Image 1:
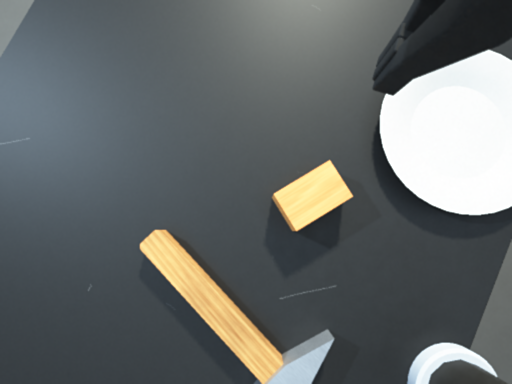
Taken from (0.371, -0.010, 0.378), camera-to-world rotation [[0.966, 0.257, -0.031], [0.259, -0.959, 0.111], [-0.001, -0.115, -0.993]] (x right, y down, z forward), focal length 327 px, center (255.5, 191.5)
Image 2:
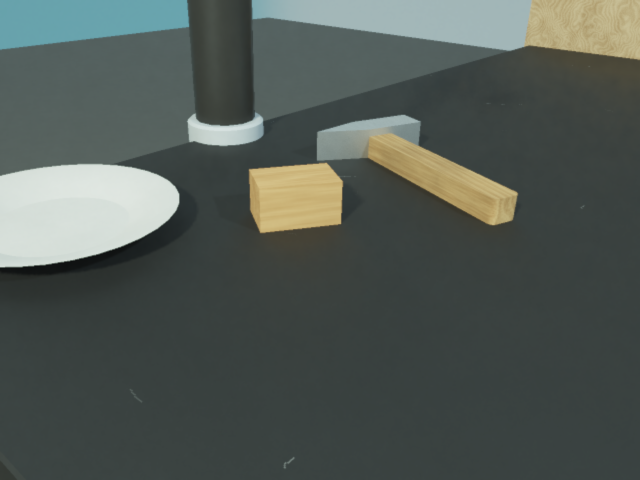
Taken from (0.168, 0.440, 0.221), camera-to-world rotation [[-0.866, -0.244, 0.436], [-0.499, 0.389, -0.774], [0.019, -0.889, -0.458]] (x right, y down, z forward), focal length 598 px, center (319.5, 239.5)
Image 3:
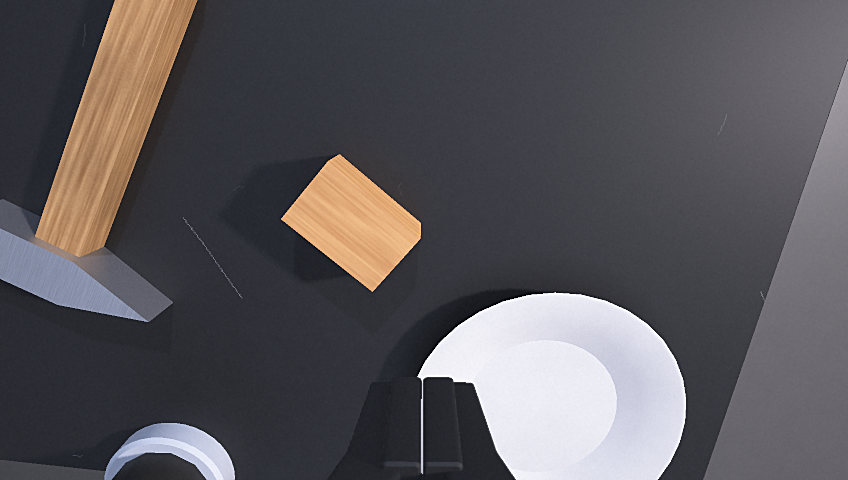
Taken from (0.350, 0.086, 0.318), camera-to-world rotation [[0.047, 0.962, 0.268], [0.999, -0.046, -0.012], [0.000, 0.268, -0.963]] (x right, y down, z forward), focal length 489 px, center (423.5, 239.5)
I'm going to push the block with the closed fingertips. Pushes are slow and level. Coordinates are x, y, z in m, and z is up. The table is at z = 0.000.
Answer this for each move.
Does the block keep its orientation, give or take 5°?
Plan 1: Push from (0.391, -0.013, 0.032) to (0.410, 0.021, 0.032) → Yes
